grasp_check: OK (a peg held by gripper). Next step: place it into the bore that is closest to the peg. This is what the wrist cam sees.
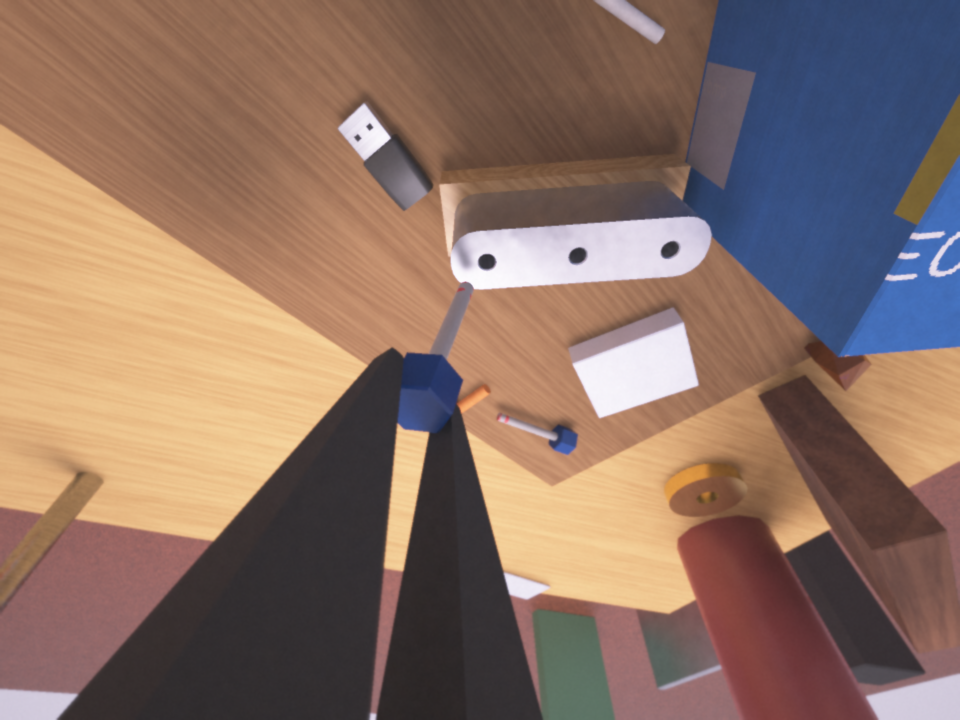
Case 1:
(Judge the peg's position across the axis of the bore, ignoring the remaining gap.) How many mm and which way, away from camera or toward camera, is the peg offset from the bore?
3.9 mm away from the camera.
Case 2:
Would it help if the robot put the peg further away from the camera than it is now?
No
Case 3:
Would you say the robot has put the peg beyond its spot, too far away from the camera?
Yes
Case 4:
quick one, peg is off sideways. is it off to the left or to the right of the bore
to the left
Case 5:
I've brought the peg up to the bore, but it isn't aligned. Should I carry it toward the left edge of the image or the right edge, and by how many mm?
The right edge, 6.0 mm
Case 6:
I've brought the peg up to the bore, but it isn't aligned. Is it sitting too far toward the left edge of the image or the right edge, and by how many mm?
The left edge, 6.0 mm
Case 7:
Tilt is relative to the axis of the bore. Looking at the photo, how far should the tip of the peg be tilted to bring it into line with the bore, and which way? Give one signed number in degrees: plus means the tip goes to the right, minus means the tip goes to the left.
-12°
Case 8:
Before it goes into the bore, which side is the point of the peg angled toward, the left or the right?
It's angled toward the right.
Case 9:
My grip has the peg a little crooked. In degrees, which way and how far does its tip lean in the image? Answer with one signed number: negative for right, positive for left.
-12°
